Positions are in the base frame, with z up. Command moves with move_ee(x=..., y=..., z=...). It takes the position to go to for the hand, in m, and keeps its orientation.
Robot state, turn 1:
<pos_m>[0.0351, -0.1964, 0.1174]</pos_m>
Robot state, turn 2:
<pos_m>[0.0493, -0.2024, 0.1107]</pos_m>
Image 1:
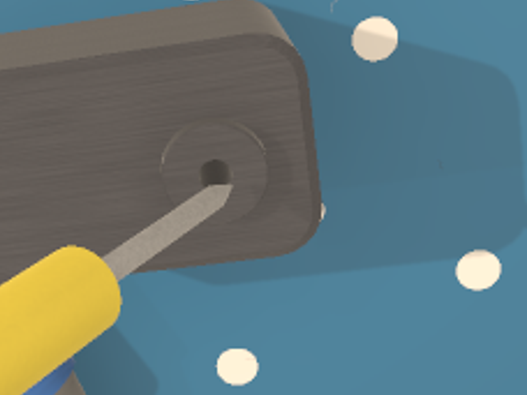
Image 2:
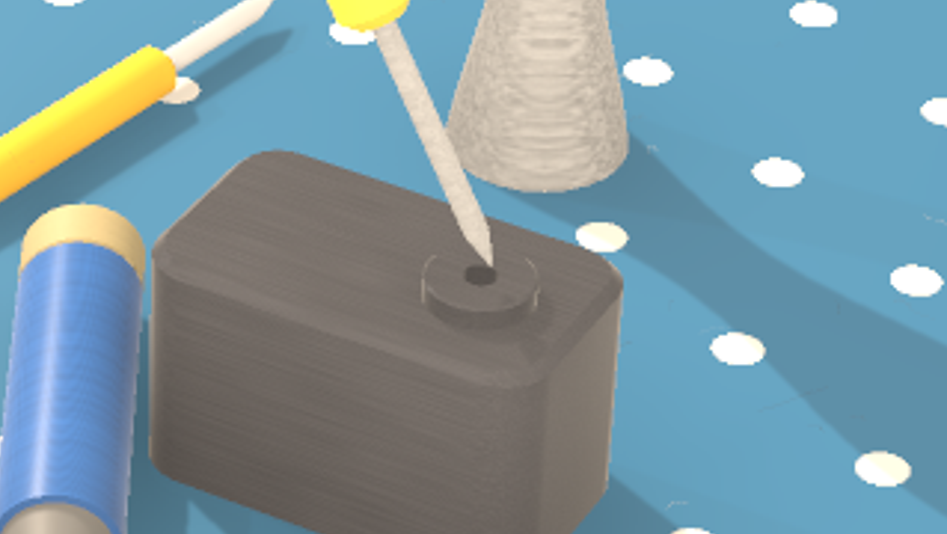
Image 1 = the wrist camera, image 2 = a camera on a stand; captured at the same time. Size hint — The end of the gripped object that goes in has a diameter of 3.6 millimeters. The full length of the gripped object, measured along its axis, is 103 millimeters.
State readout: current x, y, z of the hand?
[0.0493, -0.2024, 0.1107]
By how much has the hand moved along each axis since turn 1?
[0.0142, -0.0060, -0.0067]
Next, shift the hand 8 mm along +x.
move_ee(x=0.0573, y=-0.2024, z=0.1107)
